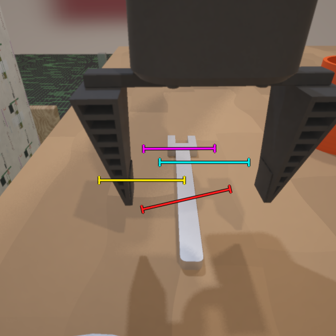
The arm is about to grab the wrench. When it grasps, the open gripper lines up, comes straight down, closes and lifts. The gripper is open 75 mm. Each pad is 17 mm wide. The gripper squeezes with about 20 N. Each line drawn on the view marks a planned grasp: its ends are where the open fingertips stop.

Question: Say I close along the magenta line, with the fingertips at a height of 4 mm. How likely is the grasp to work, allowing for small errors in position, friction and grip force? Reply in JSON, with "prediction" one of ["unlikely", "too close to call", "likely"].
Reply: {"prediction": "likely"}
